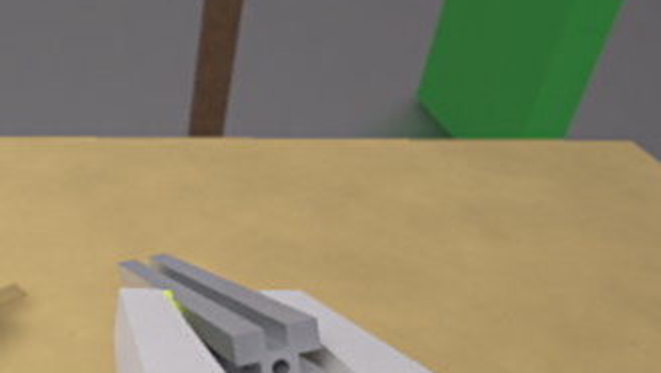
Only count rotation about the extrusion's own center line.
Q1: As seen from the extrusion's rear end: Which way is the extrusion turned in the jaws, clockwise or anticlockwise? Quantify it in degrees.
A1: Anticlockwise, 13°
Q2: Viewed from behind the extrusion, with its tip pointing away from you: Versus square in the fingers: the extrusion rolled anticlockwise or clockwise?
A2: Anticlockwise
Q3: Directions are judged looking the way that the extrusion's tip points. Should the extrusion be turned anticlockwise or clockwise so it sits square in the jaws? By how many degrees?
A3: Clockwise, 13°
